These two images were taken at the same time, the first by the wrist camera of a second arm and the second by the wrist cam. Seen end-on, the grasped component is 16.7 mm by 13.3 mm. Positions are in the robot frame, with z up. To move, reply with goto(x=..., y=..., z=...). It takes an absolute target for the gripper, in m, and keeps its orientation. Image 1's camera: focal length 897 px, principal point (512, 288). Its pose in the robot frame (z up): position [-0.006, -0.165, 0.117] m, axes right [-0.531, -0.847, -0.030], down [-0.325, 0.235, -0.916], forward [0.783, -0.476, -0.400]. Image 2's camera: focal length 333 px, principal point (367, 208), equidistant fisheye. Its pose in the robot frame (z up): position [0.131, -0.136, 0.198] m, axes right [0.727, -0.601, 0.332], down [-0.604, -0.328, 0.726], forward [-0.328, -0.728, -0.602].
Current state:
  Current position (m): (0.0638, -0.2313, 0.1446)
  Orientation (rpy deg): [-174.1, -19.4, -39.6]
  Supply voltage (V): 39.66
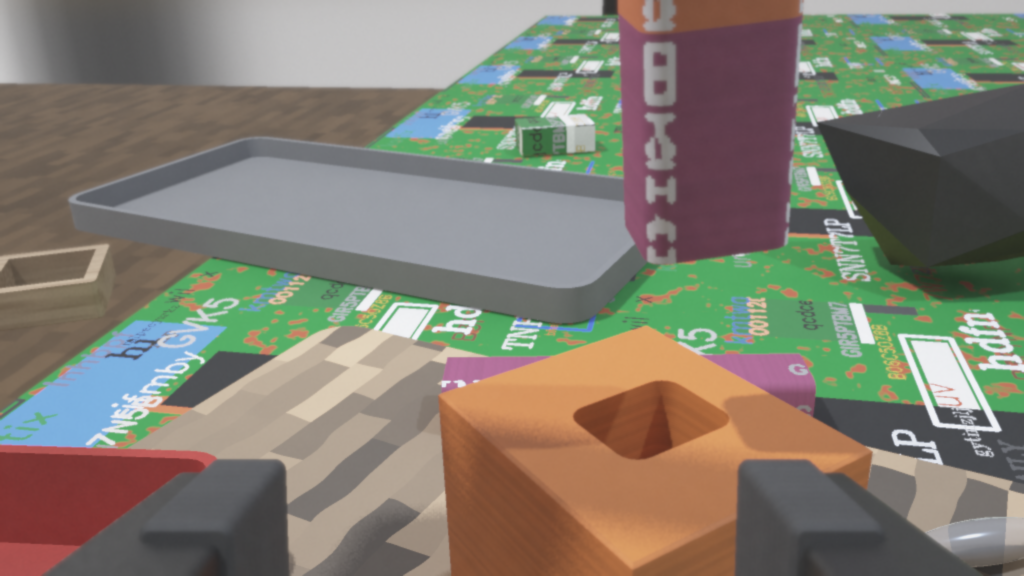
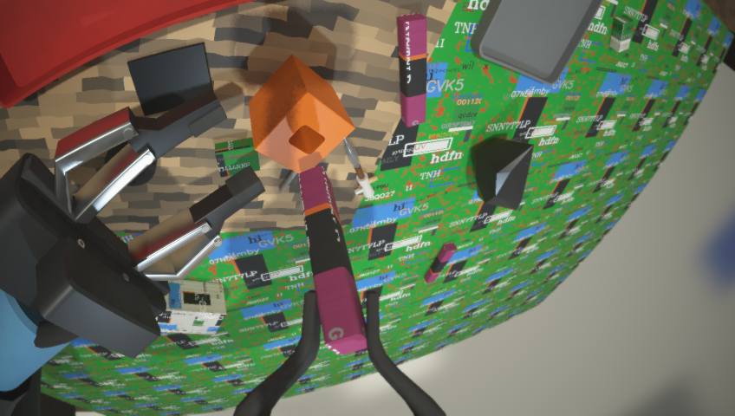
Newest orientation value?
[-174.1, -19.4, -39.6]
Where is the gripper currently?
(0.0638, -0.2313, 0.1446)
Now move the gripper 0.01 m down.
goto(x=0.0638, y=-0.2313, z=0.1346)
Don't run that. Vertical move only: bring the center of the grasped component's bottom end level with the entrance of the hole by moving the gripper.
goto(x=0.0638, y=-0.2313, z=0.1178)
